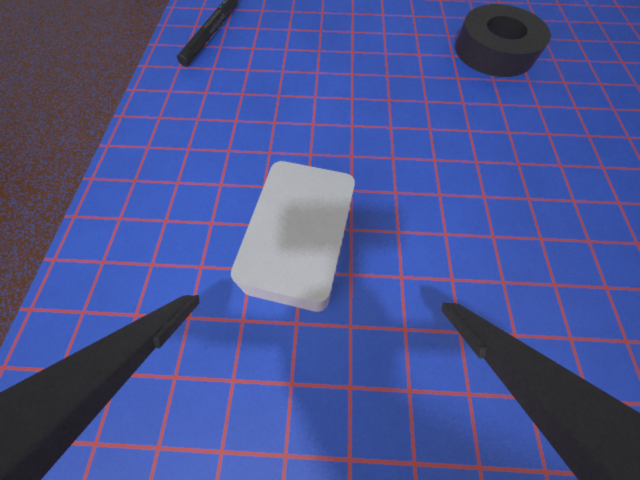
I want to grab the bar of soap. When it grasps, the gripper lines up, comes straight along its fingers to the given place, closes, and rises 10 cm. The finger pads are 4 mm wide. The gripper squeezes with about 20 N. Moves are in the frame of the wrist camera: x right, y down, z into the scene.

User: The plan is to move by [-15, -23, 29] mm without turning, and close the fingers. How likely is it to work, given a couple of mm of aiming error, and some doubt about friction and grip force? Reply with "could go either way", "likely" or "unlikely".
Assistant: likely

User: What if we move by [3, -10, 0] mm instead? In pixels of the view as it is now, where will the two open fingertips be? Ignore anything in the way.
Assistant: [206, 274] and [448, 281]

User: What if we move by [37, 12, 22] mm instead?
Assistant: [290, 313] and [496, 320]

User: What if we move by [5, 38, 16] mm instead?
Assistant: [223, 369] and [437, 376]

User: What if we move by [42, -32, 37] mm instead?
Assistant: [302, 228] and [489, 233]

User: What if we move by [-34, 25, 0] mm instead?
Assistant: [120, 357] and [361, 364]
